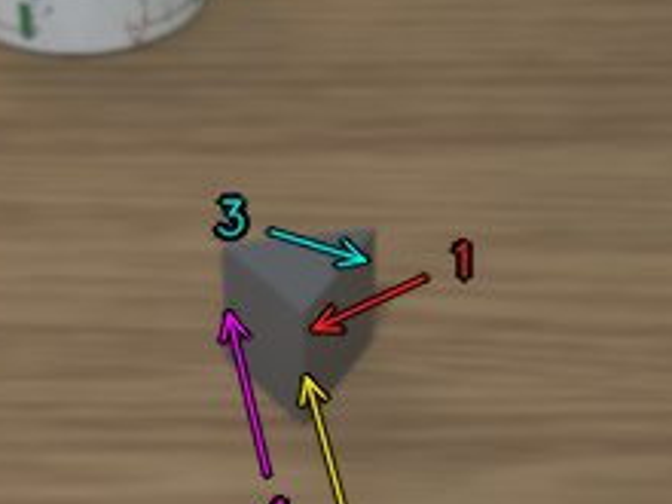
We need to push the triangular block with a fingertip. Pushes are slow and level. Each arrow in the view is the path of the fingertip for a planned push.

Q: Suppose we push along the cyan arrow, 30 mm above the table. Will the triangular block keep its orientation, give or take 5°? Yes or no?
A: No
